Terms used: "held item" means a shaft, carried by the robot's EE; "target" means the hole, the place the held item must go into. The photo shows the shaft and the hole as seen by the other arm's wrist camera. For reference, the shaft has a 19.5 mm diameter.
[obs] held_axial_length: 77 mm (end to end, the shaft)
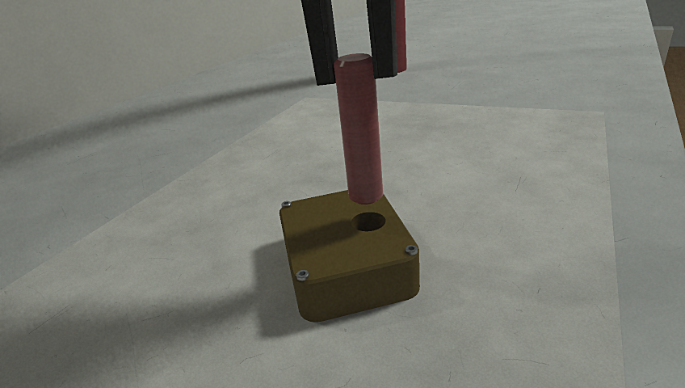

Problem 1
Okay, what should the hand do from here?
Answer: It's lined up and straight, so slide it straight in.
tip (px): (366, 197)
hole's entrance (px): (368, 221)
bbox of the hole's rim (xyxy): [351, 212, 385, 231]
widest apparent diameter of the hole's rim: 35 px
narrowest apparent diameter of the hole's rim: 19 px
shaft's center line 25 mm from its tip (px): (362, 157)
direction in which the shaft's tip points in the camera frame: [0.10, 0.86, 0.50]
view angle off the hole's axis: 56.3°
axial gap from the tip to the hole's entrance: 16 mm
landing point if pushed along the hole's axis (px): (368, 221)
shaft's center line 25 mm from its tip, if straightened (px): (362, 157)
